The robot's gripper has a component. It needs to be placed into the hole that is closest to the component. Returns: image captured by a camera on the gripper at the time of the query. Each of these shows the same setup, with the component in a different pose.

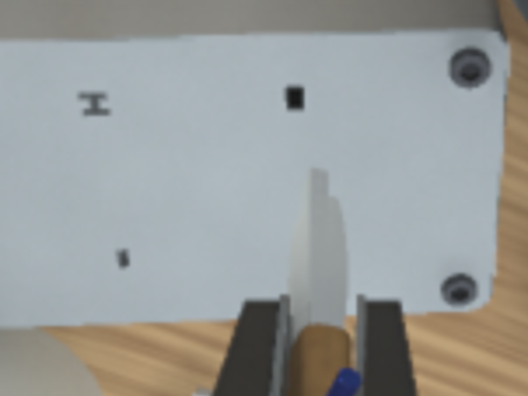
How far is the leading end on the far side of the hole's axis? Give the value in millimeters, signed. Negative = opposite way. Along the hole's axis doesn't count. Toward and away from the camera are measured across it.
-1.1
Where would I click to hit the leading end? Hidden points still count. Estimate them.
(314, 178)
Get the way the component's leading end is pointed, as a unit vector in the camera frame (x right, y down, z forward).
[-0.06, -0.71, 0.70]

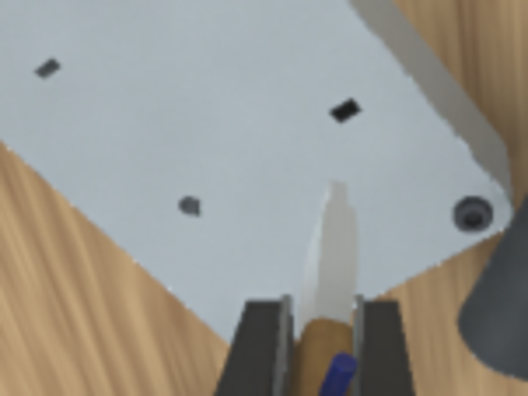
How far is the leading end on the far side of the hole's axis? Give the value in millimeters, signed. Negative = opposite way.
+3.6
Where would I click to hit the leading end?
(335, 192)
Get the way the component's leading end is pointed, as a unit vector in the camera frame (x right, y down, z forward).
[0.01, -0.64, 0.77]

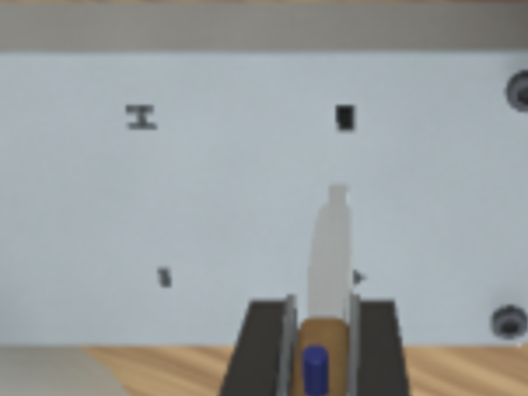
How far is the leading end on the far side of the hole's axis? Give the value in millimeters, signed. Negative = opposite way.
+3.0
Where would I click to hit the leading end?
(339, 196)
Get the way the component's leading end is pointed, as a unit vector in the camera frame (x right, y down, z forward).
[0.02, -0.62, 0.78]

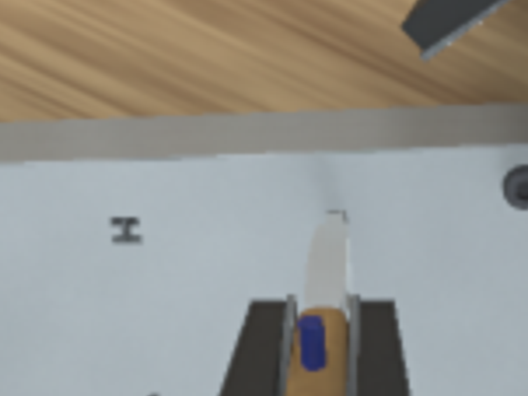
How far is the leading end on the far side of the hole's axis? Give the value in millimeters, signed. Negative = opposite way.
-0.1
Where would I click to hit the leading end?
(336, 223)
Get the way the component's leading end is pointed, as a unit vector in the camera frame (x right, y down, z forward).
[0.01, -0.48, 0.88]

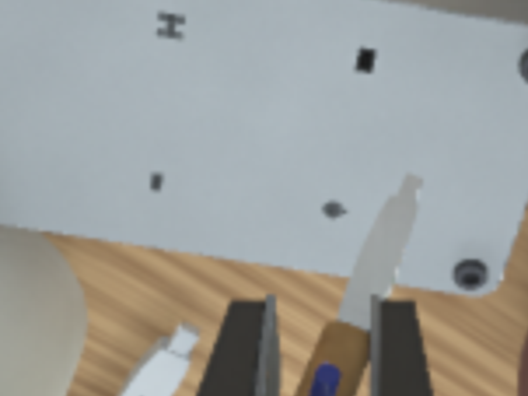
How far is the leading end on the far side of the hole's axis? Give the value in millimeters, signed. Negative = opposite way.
+1.0
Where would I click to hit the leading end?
(412, 185)
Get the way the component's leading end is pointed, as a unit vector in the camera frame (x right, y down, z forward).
[0.27, -0.67, 0.69]

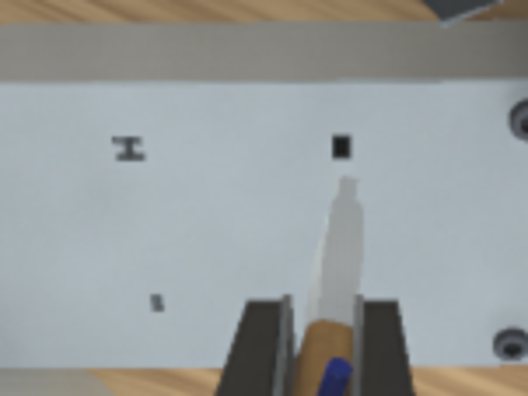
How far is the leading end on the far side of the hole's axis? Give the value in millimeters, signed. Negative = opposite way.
+1.6
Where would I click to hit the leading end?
(345, 187)
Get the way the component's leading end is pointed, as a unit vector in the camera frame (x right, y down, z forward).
[0.04, -0.66, 0.75]
